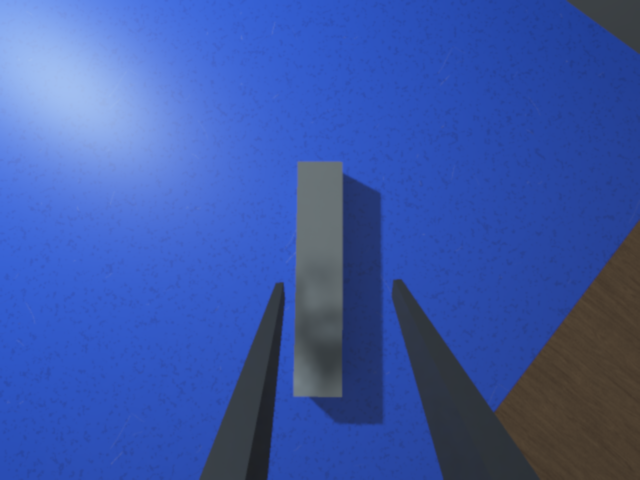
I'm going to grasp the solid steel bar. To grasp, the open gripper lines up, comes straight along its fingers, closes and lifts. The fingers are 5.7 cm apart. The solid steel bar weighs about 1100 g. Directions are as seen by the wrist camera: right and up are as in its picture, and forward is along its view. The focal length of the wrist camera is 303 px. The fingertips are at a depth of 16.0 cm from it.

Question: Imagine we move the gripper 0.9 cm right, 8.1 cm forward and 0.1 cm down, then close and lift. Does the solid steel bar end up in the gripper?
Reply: No.

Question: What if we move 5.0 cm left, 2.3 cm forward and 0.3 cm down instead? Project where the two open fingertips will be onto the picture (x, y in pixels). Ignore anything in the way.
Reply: [206, 289] and [300, 286]

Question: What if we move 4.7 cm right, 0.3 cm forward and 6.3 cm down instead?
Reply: [373, 406] and [479, 403]
